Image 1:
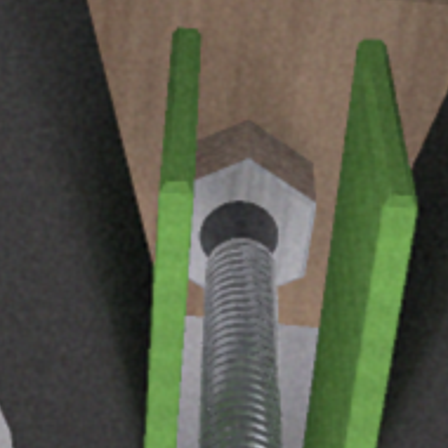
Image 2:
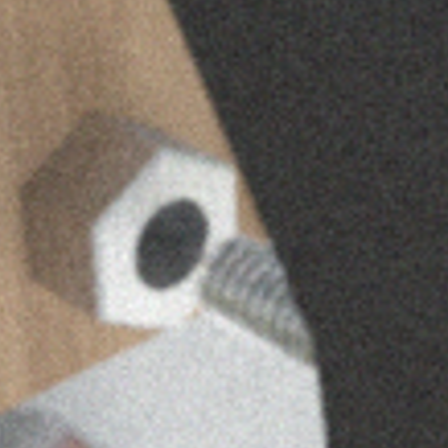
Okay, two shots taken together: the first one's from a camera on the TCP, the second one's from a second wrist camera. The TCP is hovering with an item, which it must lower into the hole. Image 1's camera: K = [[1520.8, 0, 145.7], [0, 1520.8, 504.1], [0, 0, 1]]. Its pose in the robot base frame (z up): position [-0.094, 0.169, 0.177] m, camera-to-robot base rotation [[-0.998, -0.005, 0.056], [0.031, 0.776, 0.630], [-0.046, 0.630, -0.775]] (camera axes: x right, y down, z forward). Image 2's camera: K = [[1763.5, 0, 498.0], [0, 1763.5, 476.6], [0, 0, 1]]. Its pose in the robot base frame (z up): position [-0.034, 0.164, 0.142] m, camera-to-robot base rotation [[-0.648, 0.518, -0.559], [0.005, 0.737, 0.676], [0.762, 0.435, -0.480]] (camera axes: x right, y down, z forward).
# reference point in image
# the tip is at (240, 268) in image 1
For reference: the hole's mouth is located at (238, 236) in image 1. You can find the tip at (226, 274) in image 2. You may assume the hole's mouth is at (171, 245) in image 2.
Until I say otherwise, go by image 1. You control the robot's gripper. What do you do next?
It's lined up and straight, so slide it straight in.
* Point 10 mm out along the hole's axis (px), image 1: (239, 298)
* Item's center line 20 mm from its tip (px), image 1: (240, 410)
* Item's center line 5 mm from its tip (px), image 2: (279, 304)
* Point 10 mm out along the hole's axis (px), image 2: (276, 303)
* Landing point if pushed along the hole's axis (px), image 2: (173, 245)
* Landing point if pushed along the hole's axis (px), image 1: (240, 237)
